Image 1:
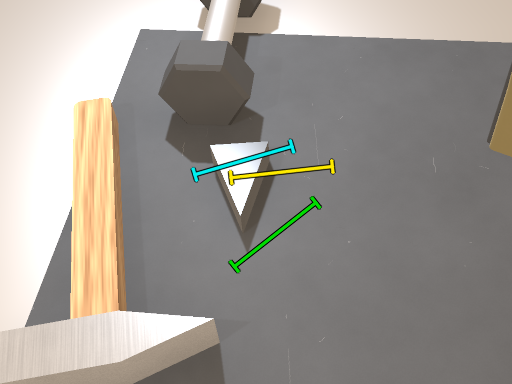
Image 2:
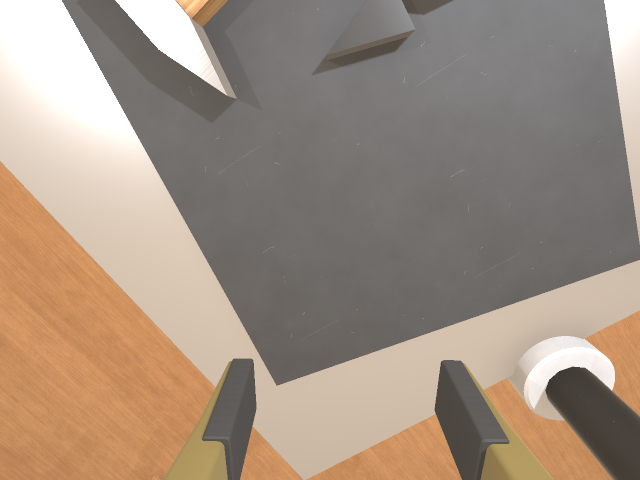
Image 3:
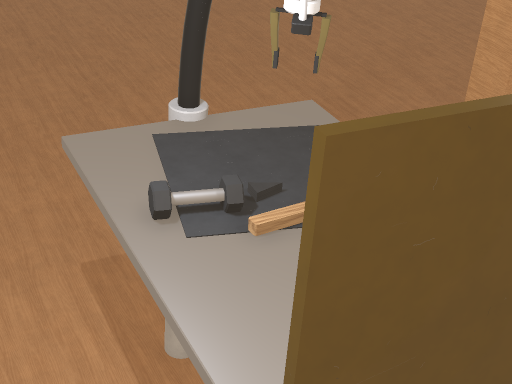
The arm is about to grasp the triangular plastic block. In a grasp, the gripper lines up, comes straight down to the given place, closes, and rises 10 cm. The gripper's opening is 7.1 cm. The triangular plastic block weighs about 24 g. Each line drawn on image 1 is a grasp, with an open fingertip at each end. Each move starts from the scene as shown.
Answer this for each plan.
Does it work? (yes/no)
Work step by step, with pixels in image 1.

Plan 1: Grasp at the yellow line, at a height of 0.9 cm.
Open fingertips: [231, 177] and [332, 166]
Way in: a finger hits the triangular plastic block at [227, 154].
Answer: no

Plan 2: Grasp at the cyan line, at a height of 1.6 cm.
Open fingertips: [194, 174] and [291, 146]
Way in: clear.
The fingers overlap it by 0.4 cm from their tips.
Width at the pads: 3.8 cm
Once gripped, the pads press on it head-on.
Weight: about 24 g
Center of mass: [240, 175], 0.9 cm horizontally from the middle of where it's gripped
The pads can hold that.
Answer: yes
